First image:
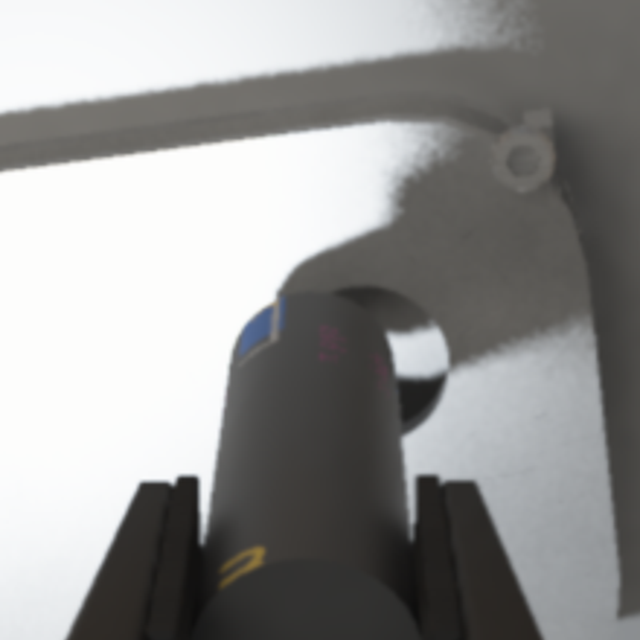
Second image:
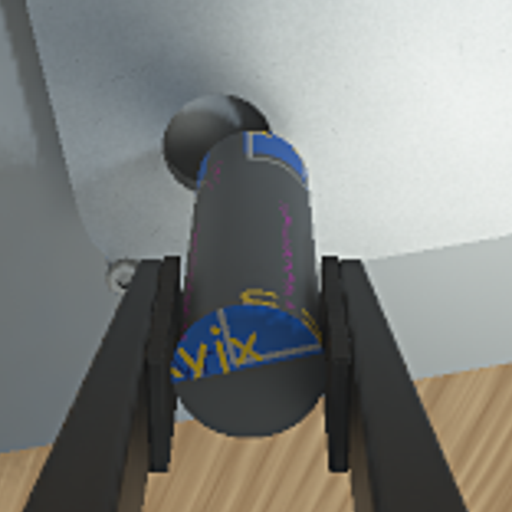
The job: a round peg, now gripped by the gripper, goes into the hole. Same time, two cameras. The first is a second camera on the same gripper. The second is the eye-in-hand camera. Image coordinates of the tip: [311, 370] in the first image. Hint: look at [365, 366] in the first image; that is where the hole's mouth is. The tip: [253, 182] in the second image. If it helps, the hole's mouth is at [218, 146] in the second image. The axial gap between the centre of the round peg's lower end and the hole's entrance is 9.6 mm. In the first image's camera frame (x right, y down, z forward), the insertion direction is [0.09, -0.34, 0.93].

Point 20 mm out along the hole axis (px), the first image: [351, 427]
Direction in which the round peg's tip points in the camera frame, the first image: [0.00, -0.40, 0.92]
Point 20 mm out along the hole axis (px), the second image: [225, 197]
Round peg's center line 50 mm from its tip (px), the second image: [250, 332]
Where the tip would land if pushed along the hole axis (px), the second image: [248, 159]
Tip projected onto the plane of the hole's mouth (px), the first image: [320, 343]
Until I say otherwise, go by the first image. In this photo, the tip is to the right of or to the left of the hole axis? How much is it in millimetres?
Left, 5 mm
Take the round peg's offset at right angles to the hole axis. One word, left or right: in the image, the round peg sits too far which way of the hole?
left
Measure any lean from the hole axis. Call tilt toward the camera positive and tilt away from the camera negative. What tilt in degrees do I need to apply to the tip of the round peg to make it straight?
-2°
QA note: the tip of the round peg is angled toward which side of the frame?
Left
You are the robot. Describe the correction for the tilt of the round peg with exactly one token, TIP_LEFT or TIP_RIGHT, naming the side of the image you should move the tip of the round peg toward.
TIP_RIGHT
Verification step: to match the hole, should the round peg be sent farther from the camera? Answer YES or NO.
YES
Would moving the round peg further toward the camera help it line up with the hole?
No
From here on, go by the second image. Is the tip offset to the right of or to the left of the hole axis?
Right
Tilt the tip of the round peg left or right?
Left
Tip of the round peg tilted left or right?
Right
